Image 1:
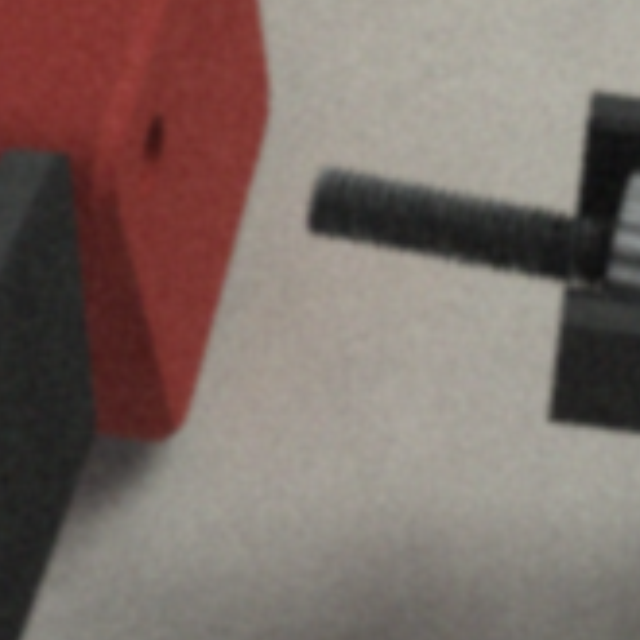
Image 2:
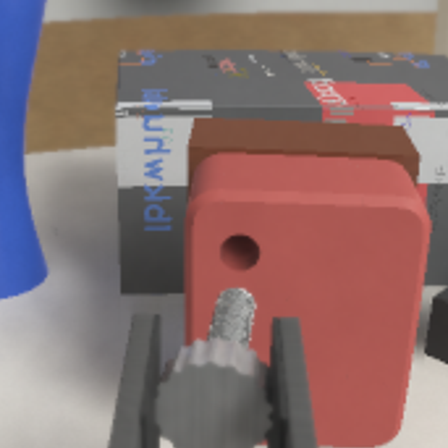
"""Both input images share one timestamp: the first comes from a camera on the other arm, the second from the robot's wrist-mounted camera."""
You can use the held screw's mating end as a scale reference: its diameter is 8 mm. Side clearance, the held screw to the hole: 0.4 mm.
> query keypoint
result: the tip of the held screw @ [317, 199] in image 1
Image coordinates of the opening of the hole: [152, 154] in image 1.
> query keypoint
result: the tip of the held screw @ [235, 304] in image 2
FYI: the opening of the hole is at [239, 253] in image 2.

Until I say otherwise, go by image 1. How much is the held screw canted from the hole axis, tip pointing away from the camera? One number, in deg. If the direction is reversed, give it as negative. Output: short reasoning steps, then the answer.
If it were straight, the held screw would be seen about 81° from end-on
It's seen about 77° from end-on
Its tail end leans 81 - 77 = 4° towards the camera, so its tip points away from the camera
=> 4
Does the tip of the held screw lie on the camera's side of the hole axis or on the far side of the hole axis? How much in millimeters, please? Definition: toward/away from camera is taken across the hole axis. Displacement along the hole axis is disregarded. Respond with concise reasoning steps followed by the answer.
Image 1: tip at [317, 199], hole at [152, 154]
Image 2: tip at [235, 304], hole at [239, 253]
Let g be the gap along the axis, d the offset away from image 1's camera, and s the offset downward in image 1
s ≈ 2.0 mm
In image 1 it looks 17.8 mm out along the axis: 0.97 g + 0.23 d = 17.8
In image 2 it looks 10.3 mm out along the axis: 0.42 g + 0.79 d + 0.45 s = 10.3
Solving: g = 17.8 mm, d = 2.5 mm
=> 2.5 mm to the far side
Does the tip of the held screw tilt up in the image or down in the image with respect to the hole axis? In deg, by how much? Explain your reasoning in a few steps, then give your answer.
Tip at [317, 199]
30 mm back along its center line: [593, 253]
If it were straight, that would be at [596, 242]
The difference has a component of 11.9 px down in the image
At about 9.59 px/mm, that's 11.9 / 9.59 = 1.2 mm
Its tail end leans asin(1.2 / 30) = 2° that way, so its tip points up in the image
=> 2 degrees up
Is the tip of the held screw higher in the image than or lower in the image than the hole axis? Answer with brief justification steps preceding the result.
Tip at [317, 199], hole at [152, 154]
Gap along the axis ≈ 17.6 mm
Pushed straight in, it lands at [154, 174]
Its miss has a component of 18.9 px down in the image
Scale that way ≈ 9.47 px/mm
Offset = 18.9 / 9.47 = 2.0 mm
=> Lower
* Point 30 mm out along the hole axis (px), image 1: [432, 197]
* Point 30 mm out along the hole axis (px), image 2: [237, 320]
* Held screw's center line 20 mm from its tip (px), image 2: [225, 352]
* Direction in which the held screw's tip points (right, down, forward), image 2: [0.13, -0.38, 0.91]
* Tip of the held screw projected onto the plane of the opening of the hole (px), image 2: [237, 266]
